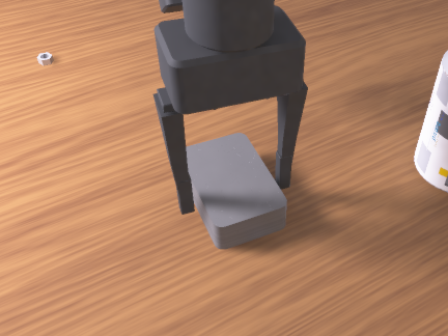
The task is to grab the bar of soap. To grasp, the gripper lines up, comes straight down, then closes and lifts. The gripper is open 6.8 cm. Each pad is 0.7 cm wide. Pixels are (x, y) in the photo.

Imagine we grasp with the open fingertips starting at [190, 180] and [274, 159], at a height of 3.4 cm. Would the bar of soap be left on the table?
Yes
